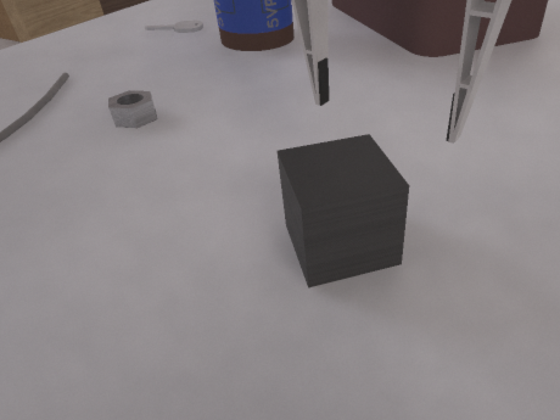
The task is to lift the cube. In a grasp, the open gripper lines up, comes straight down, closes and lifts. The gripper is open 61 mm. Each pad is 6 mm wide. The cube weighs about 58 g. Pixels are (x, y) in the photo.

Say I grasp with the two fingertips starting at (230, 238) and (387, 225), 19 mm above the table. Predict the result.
A finger hits the cube on the way in.
